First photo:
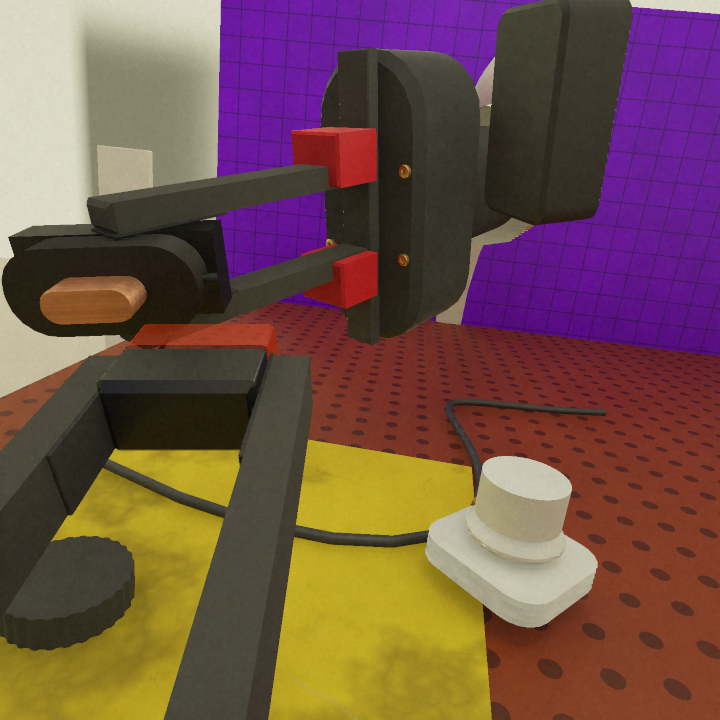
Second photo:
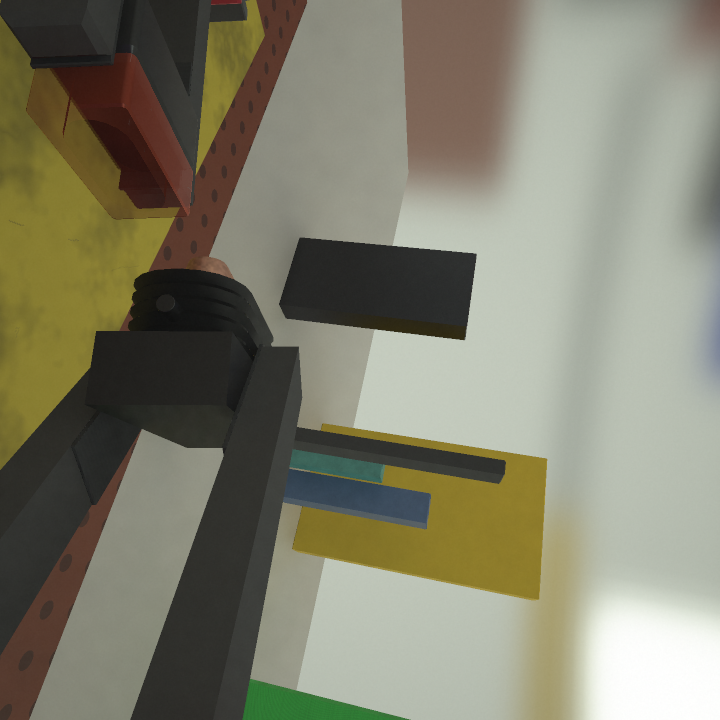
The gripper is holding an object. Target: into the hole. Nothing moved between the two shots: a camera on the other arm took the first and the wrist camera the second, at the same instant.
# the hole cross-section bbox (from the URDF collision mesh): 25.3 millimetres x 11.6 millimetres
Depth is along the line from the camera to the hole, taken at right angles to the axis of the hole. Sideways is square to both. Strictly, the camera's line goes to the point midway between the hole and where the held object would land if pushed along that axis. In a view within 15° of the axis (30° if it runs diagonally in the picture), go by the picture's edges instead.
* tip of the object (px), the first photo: (85, 307)
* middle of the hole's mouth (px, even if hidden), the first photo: (213, 355)
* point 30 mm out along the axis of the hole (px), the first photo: (238, 305)
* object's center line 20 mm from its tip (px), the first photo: (116, 280)
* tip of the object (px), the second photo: (216, 278)
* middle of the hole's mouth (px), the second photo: (118, 171)
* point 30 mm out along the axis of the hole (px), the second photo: (96, 318)
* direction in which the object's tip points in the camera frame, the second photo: [0.01, -0.96, 0.28]
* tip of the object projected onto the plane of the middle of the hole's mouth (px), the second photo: (217, 255)
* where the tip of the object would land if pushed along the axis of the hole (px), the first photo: (73, 318)
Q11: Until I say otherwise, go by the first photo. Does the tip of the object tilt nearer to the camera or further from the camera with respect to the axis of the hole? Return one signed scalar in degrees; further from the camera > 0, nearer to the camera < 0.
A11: -3
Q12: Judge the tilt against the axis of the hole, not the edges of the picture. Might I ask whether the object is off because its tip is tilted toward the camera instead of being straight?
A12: Yes
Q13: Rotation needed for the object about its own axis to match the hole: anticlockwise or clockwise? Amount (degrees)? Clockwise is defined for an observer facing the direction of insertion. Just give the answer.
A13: 1 degree anticlockwise
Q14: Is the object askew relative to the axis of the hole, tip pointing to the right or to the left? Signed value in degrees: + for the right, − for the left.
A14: 1
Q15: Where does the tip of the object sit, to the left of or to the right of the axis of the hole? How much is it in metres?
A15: 0.0295 m left
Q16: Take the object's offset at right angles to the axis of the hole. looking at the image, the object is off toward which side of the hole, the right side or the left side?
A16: the left side
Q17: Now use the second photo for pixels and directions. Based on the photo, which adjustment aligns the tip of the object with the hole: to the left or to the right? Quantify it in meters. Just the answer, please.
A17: 0.0211 m left
